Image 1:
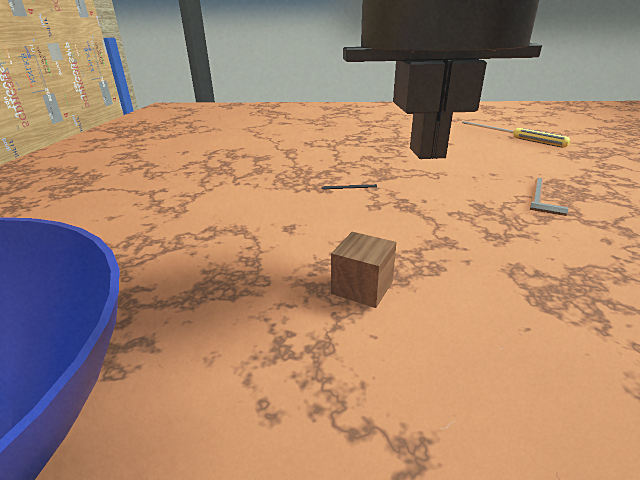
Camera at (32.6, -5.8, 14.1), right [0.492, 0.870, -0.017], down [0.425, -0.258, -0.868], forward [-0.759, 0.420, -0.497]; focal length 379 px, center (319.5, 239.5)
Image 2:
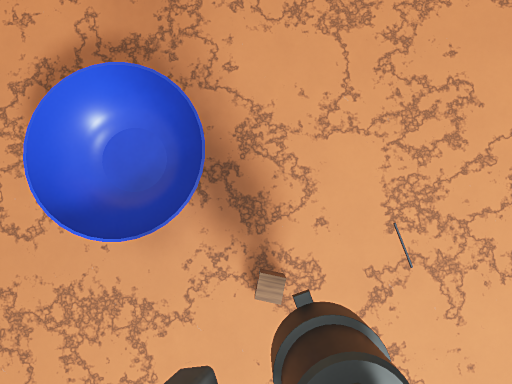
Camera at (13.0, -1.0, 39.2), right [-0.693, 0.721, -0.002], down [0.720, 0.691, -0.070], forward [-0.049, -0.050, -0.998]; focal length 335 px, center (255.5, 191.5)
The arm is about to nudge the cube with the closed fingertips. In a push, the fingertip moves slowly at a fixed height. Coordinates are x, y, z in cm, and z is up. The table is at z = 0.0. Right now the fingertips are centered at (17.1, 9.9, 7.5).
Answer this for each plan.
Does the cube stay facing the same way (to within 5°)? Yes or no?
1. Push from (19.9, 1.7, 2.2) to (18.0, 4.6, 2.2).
Yes
